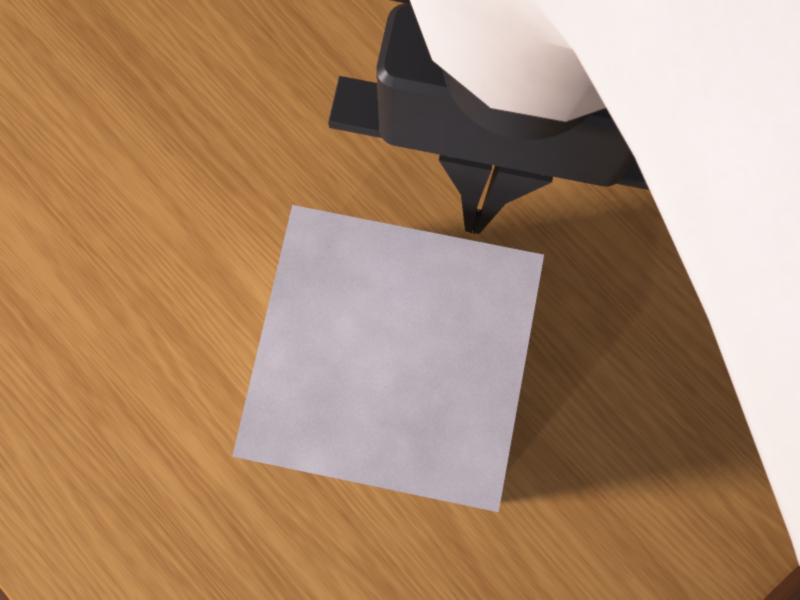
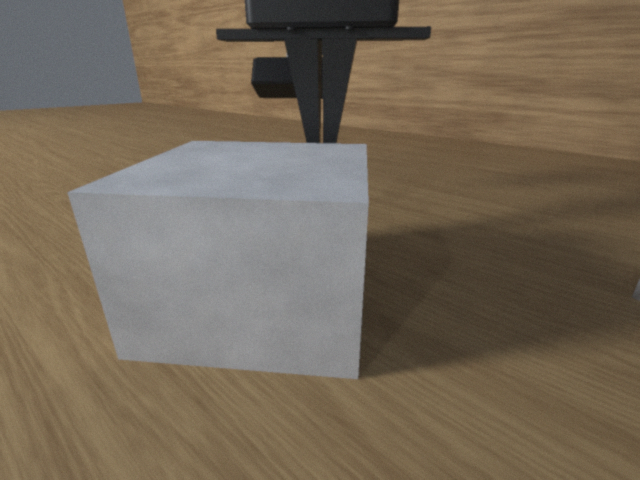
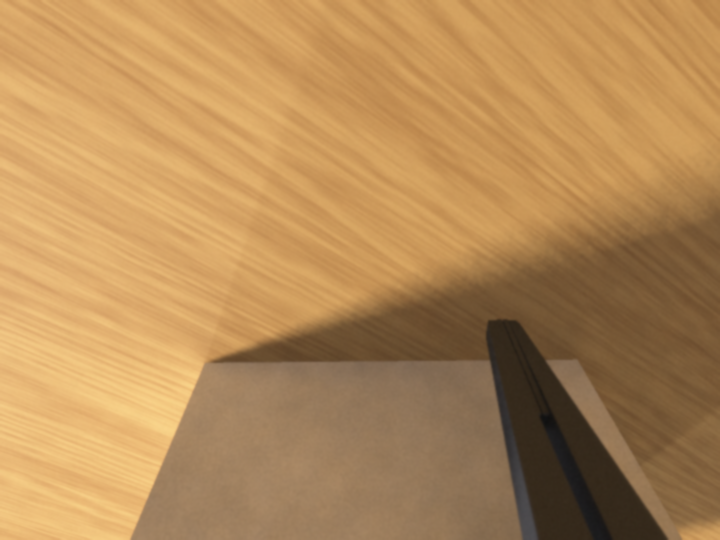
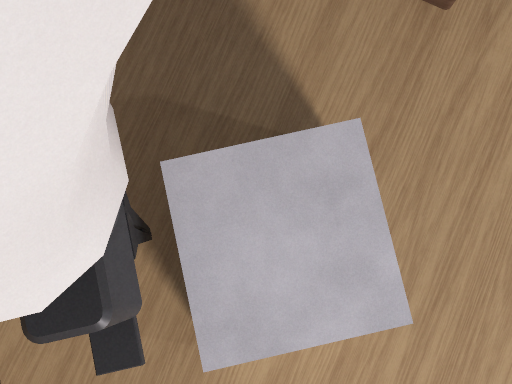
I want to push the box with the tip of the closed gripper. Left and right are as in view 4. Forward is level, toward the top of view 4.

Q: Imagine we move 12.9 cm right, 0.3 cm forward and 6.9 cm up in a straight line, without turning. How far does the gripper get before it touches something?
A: About 2.4 cm
